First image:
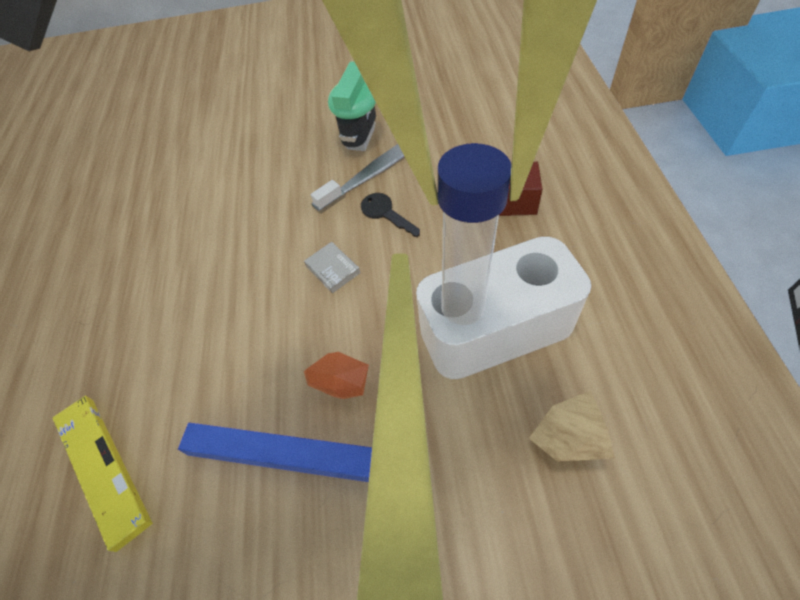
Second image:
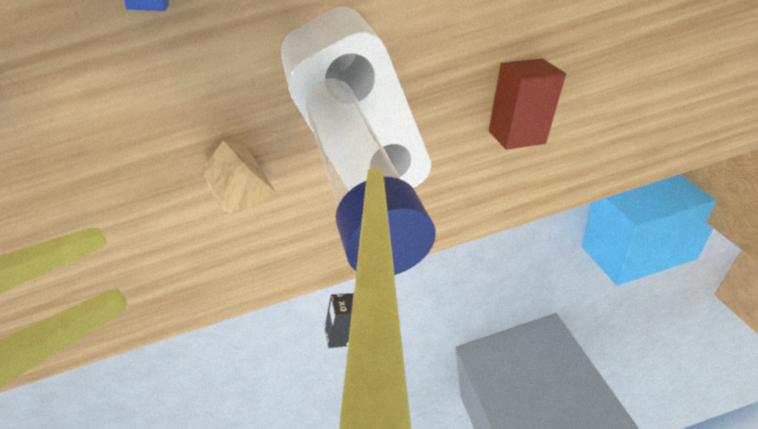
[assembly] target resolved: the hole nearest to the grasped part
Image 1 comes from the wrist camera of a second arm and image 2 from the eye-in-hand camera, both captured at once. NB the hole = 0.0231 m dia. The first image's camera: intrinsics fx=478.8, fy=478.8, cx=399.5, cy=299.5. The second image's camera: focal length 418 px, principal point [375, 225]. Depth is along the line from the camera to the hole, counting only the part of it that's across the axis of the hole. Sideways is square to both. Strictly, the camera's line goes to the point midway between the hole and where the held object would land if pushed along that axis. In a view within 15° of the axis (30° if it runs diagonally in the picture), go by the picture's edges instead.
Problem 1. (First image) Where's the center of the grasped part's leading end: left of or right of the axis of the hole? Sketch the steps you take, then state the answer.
Tip at [462, 307], hole at [452, 299]
Gap along the axis ≈ 9.1 mm
Pushed straight in, it lands at [462, 317]
Its miss has a component of 10.6 px right
Scale that way ≈ 1.88 px/mm
Offset = 10.6 / 1.88 = 5.6 mm
So: Right
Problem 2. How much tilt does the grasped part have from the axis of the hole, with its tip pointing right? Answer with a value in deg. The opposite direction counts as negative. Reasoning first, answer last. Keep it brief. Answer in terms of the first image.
Tip at [462, 307]
50 mm back along its center line: [468, 244]
If it were straight, that would be at [465, 246]
The difference has a component of 3.1 px right
At about 2.36 px/mm, that's 3.1 / 2.36 = 1.3 mm
Its back end leans asin(1.3 / 50) = 1° that way, so its tip points left
So: -1
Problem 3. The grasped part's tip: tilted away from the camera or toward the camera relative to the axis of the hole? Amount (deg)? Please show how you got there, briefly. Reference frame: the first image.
If it were straight, the grasped part would be seen about 32° from end-on
It's seen about 33° from end-on
Its back end leans 33 - 32 = 1° away from the camera, so its tip points toward the camera
So: Toward, 1°
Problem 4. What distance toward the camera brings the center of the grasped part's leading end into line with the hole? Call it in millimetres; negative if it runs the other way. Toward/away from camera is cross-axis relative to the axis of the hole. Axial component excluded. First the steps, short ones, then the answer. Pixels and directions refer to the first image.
The first image: tip at [462, 307], hole at [452, 299]
The second image: tip at [329, 102], hole at [350, 79]
Let g be the gap along the axis, d the offset away from the first image's camera, and s the offset to the right in the first image
s ≈ 5.7 mm
In the first image it looks -4.5 mm out along the axis: 0.54 g + 0.84 d - 0.02 s = -4.5
In the second image it looks -12.4 mm across the axis (right is positive): 0.9 d - 0.44 s = -12.4
Solving: g = 9.0 mm, d = -11.0 mm
So: -11.0
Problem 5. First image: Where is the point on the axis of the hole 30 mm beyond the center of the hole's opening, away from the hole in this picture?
[452, 266]
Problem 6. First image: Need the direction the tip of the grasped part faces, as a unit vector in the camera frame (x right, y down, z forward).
[0.06, 0.56, 0.83]
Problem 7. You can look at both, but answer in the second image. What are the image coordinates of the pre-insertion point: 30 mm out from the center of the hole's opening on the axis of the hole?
[365, 108]
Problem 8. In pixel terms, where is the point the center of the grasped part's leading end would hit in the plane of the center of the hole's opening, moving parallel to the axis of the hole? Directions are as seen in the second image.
[326, 93]
